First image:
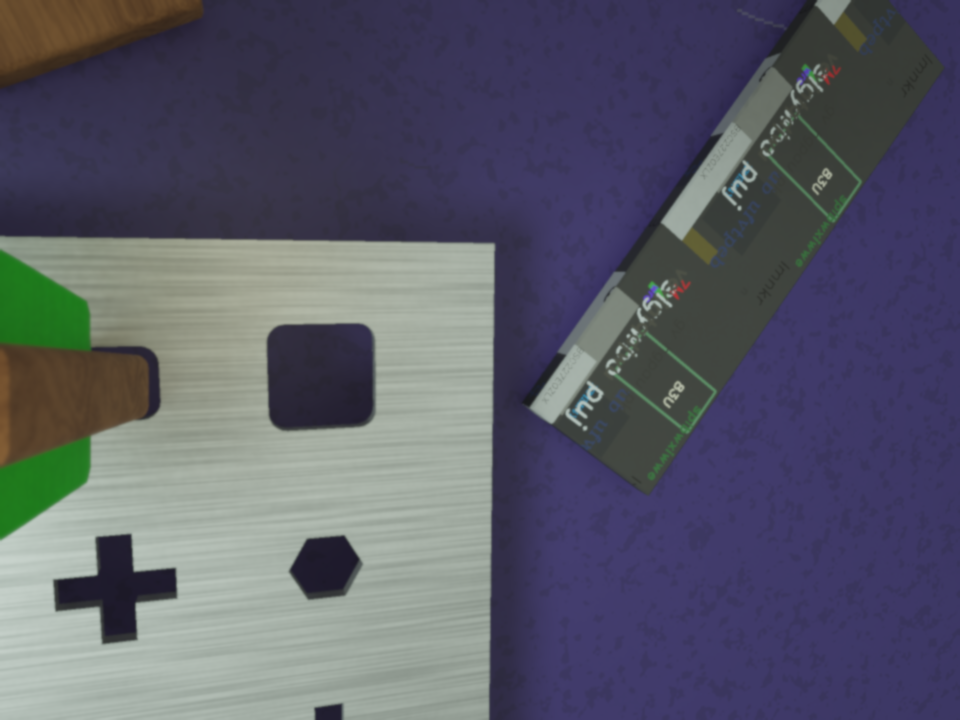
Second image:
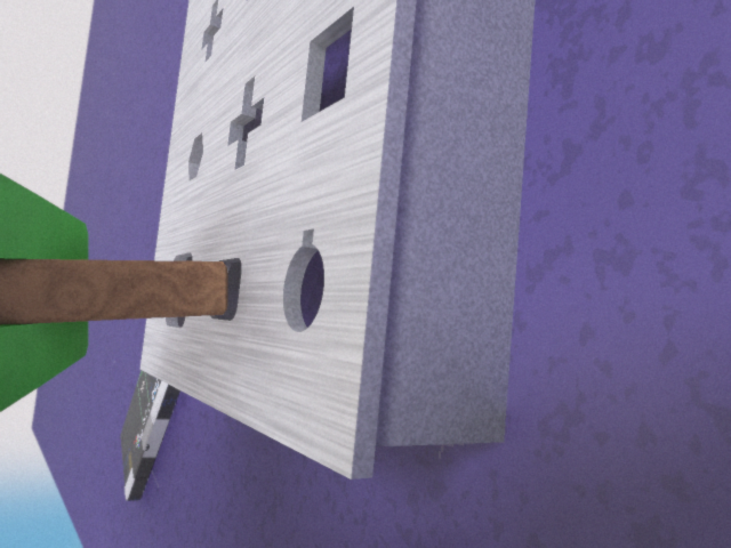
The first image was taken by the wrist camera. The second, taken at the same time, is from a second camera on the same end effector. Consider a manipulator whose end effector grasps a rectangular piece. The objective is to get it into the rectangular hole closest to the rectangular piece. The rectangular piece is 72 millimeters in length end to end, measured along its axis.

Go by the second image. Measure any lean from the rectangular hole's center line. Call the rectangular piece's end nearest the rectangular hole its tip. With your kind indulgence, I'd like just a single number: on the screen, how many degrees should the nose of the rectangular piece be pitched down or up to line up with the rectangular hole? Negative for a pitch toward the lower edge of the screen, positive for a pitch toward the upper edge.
-8°
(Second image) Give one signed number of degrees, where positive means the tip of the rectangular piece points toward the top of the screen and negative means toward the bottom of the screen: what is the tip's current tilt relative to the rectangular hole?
8
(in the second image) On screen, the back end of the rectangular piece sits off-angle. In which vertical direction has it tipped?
Down
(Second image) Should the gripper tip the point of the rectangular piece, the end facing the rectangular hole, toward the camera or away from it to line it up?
Toward the camera
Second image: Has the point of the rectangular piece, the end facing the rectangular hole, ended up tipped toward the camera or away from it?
Away from it
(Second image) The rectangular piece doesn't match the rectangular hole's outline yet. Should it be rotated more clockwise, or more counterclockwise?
It should be rotated more counterclockwise.
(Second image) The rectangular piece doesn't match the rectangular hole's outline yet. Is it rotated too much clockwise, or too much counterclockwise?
It's rotated too much clockwise.
